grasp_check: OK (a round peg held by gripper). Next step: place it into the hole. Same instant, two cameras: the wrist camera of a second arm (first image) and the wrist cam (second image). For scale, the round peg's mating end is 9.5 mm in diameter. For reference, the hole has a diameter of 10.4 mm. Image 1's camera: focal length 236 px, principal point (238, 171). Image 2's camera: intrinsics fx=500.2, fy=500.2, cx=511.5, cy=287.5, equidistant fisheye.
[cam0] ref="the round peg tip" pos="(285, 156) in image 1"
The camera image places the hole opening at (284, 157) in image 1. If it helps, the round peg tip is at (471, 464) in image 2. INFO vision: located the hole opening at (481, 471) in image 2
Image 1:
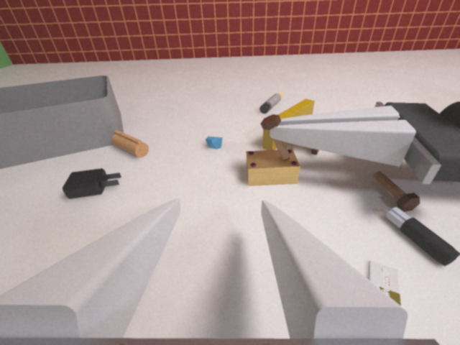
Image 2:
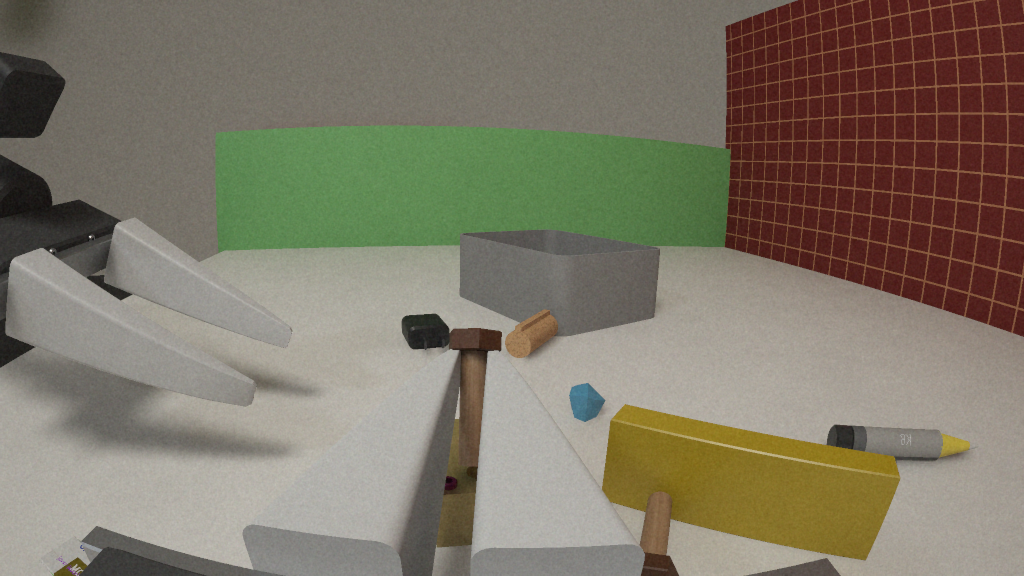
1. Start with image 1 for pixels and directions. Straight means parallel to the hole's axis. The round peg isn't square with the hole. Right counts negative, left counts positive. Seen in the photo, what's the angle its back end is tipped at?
24.6°
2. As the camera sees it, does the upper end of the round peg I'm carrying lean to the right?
No
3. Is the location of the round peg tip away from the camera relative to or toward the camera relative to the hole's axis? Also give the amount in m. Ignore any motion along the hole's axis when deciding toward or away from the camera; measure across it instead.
0.0031 m toward
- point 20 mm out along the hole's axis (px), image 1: (286, 141)
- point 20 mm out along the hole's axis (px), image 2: (481, 422)
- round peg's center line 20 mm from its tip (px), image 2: (473, 408)
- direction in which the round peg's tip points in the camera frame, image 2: [-0.02, 0.98, -0.21]
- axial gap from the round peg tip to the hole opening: 0.0030 m
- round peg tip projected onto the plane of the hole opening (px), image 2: (471, 471)
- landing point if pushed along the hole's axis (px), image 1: (285, 159)
